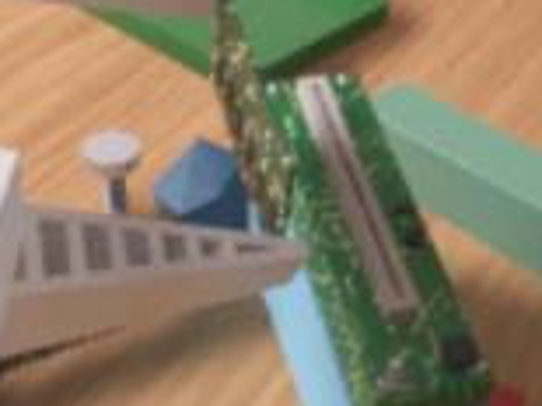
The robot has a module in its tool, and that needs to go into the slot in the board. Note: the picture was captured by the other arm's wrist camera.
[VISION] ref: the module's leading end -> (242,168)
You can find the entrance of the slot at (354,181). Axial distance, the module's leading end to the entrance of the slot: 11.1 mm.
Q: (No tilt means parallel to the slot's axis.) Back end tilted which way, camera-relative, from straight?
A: Away from the camera.
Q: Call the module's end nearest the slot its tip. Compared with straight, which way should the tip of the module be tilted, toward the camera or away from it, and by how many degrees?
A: Away from the camera, 7°
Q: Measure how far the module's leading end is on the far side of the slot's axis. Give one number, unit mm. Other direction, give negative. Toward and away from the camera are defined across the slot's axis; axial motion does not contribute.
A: -10.8
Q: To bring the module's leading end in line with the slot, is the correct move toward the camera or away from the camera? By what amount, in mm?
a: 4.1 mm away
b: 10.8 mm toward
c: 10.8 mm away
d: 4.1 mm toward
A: c
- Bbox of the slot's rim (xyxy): [313, 88, 402, 292]
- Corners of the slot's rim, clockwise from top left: (313,88), (319,88), (402,291), (395,292)
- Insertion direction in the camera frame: [-0.10, 0.65, 0.76]
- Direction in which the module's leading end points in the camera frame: [-0.12, 0.73, 0.67]
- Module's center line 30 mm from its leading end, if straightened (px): (247,95)
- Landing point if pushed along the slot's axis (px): (241,192)
